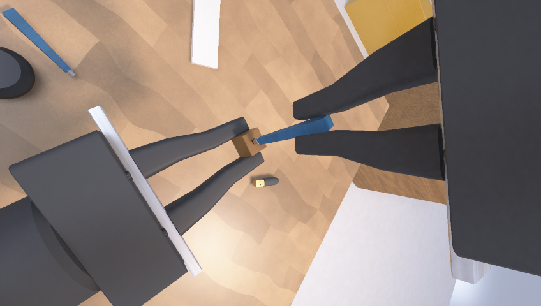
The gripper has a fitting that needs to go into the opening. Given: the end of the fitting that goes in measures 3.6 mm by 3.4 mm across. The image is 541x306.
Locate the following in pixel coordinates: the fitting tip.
(254, 141)

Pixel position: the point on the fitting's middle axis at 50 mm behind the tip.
(325, 122)

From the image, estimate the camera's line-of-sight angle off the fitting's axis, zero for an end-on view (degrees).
45.1°

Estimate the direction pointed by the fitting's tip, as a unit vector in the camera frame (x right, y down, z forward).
[-0.73, 0.16, 0.67]

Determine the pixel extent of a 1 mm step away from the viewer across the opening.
1.4

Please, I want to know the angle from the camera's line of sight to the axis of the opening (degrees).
32.1°

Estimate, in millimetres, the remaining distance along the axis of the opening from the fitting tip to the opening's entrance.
2.1 mm

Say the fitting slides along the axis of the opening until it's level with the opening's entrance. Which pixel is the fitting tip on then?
(253, 142)

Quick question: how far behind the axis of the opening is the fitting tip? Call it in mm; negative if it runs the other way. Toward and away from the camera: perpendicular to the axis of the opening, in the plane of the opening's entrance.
-1.0

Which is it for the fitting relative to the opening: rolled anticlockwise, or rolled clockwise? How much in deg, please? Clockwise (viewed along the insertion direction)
Hard to tell from this view: probably between 11.0° clockwise and 37.0° anticlockwise. I'd look again from closer, or from another side.

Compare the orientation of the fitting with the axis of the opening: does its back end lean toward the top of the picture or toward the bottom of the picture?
up

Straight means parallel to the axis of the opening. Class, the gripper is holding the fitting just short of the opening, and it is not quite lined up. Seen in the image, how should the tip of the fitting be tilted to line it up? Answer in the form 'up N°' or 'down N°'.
up 5.0°

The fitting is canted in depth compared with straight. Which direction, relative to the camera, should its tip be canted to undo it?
Away from the camera

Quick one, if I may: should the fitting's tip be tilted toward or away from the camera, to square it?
Away
